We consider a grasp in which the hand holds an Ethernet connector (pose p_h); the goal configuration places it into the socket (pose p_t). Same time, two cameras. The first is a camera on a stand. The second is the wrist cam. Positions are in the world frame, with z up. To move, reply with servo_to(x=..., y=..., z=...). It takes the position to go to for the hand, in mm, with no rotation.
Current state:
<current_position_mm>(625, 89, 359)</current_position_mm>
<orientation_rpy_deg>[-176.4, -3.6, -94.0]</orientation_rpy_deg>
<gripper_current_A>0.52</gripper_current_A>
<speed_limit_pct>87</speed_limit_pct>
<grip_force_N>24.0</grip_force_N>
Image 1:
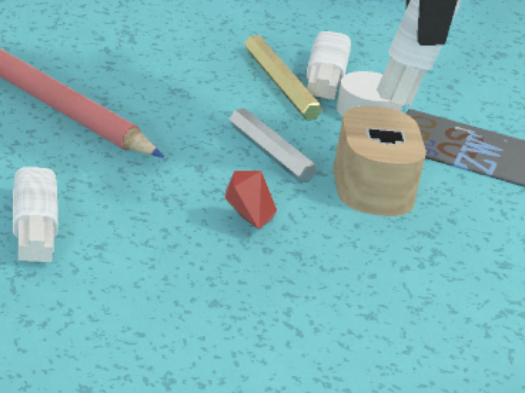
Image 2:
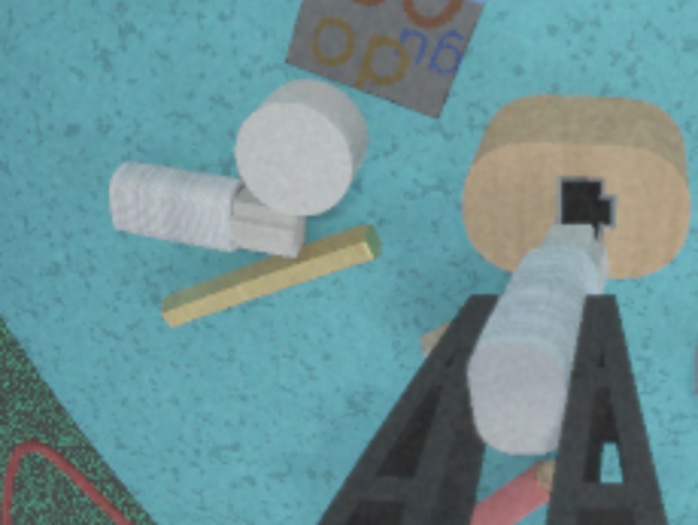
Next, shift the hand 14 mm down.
servo_to(x=625, y=89, z=345)
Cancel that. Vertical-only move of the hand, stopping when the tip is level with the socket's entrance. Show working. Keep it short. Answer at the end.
Now at (625, 89, 359)
Move by (0, 0, -16)
x: 625 + 0 = 625
y: 89 + 0 = 89
z: 359 - 16 = 343
Answer: servo_to(x=625, y=89, z=343)
